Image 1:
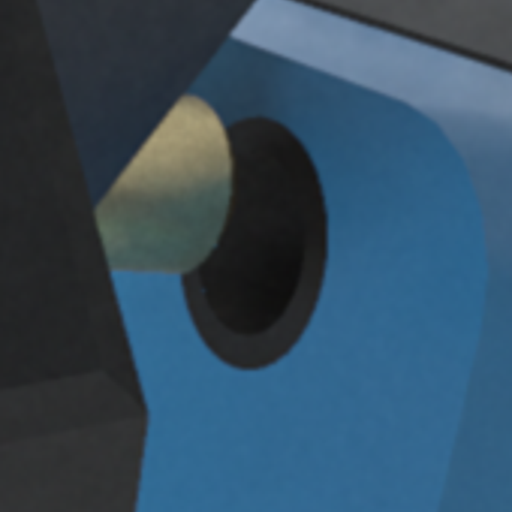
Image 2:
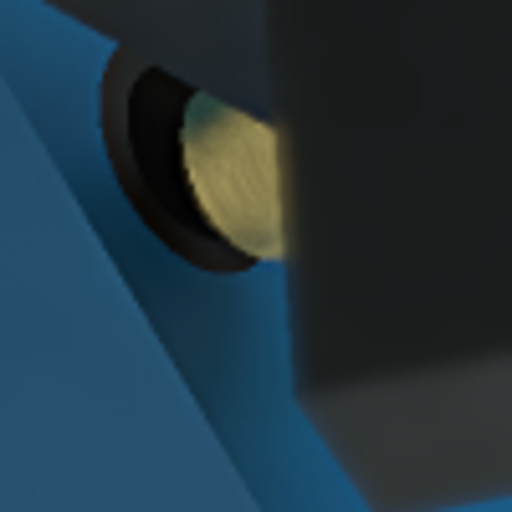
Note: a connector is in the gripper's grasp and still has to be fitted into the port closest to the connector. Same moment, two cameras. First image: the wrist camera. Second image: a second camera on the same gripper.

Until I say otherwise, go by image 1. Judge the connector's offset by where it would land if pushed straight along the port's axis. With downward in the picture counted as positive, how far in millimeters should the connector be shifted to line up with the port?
+3 mm
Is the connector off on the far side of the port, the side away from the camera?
Yes
